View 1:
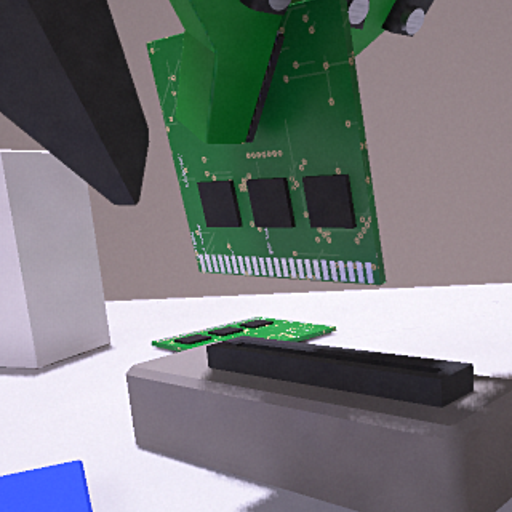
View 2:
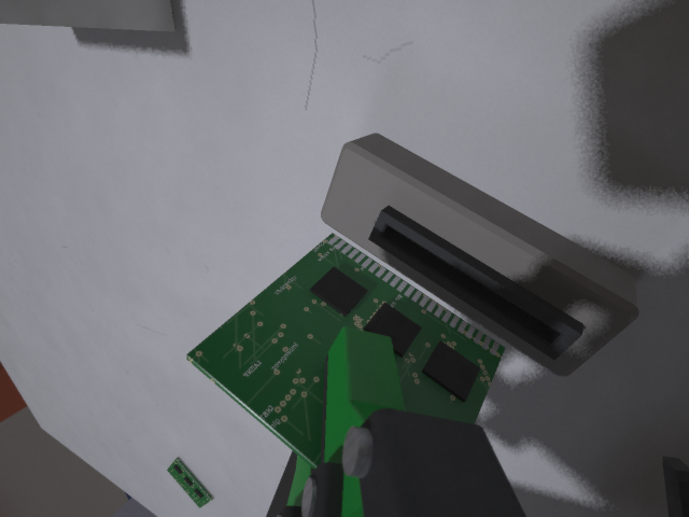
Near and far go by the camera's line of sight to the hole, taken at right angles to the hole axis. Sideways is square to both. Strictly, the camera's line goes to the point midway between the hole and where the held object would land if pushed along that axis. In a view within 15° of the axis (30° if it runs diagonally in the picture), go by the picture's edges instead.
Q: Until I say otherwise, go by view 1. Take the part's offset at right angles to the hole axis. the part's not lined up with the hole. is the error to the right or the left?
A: to the left

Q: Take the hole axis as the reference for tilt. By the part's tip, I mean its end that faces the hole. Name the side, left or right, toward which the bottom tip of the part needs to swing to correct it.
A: left

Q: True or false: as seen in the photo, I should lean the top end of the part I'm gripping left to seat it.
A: False

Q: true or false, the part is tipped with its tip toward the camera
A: false

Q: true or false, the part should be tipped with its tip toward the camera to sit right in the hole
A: true

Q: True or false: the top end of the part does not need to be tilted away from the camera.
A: False

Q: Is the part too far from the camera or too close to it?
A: Too far from the camera, by 6 mm.

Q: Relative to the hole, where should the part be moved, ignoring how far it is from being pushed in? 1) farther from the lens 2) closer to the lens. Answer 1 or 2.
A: 2
